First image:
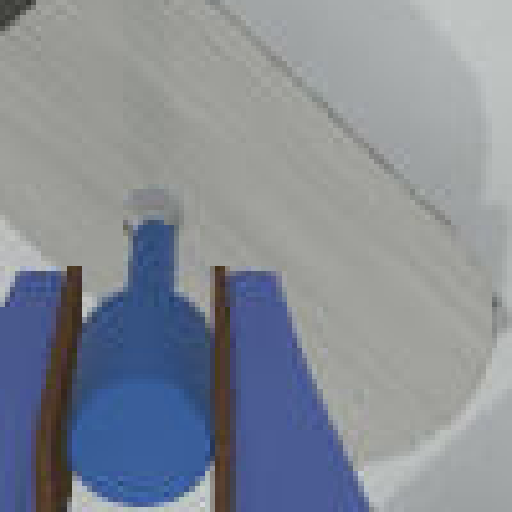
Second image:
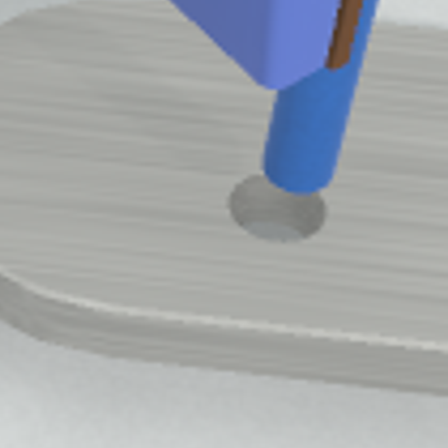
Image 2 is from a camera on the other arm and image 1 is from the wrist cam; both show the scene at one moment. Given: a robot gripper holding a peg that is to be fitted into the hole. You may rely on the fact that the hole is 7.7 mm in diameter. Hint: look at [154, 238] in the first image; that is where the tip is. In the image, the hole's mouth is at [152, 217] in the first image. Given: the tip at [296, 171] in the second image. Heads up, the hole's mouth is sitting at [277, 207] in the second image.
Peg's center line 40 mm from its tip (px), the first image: [142, 400]
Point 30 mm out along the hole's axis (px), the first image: [162, 299]
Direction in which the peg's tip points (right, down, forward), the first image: [0.00, -0.44, 0.90]
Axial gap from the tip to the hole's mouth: 4.8 mm
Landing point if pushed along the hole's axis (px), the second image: [288, 216]
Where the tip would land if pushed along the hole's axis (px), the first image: [152, 226]
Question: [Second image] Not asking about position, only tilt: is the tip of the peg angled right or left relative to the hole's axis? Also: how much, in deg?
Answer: Left, 2°
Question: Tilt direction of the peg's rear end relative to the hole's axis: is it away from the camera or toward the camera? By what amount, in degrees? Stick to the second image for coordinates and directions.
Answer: Toward, 7°
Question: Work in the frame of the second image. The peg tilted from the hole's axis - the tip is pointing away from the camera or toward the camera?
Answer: Away
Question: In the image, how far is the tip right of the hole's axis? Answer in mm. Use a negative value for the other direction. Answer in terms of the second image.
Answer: +1.0
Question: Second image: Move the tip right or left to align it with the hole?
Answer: Left
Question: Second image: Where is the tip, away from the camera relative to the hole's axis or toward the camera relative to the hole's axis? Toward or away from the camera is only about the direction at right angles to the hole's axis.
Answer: Toward
